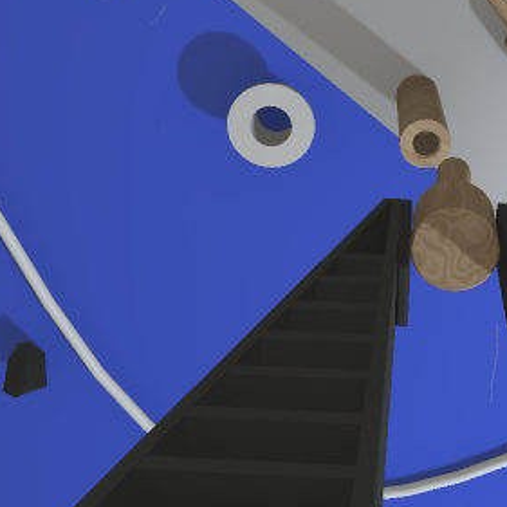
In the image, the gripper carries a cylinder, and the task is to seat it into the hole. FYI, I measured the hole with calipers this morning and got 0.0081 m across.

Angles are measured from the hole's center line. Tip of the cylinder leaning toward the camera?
No

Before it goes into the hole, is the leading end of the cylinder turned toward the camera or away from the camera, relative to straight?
away

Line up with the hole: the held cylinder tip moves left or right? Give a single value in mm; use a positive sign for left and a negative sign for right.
5.7

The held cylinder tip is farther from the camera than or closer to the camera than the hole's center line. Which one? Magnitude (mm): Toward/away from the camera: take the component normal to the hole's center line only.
closer, 11.8 mm

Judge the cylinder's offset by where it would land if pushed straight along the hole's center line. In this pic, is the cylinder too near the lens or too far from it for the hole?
Too near

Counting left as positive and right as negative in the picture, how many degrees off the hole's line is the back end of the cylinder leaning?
4.2°

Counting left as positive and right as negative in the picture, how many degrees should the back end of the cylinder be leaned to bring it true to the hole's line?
-4.2°

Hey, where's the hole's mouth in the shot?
(425, 144)

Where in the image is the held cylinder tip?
(453, 173)

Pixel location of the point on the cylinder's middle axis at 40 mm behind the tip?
(454, 240)

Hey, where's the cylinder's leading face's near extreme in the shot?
(450, 157)

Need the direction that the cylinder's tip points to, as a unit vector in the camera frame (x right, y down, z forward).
[0.09, -0.24, 0.97]

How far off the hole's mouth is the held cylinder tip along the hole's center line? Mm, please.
59.1 mm

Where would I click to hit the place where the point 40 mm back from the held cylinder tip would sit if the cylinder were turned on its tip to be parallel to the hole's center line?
(472, 248)

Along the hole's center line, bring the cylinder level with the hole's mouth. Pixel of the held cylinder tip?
(436, 104)
